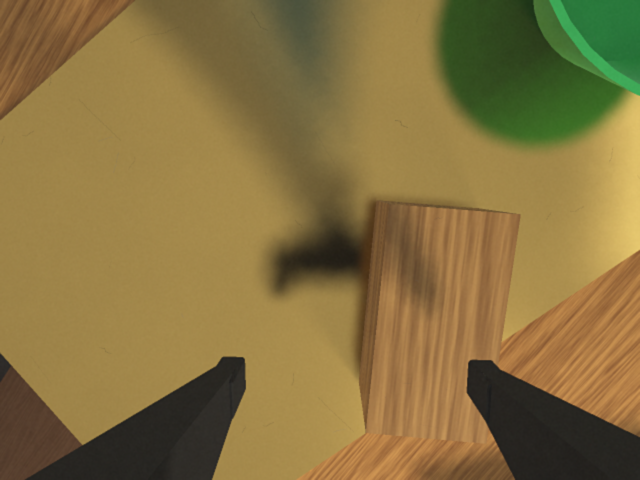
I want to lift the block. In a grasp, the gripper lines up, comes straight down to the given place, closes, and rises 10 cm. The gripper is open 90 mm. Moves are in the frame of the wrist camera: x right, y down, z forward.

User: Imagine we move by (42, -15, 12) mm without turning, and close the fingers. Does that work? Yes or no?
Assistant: No
